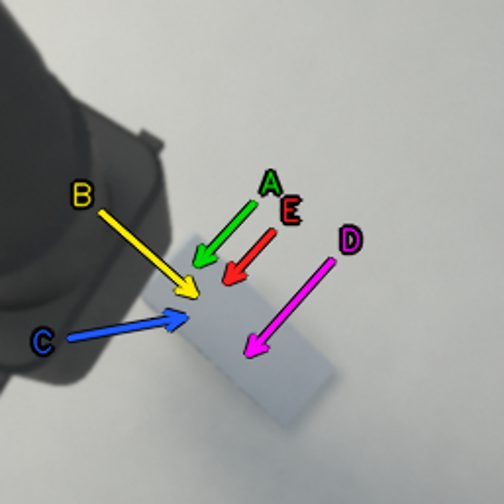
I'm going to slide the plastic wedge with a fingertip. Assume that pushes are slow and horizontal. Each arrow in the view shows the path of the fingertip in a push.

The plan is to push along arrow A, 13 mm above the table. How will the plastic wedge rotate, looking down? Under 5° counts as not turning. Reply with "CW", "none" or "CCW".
CCW
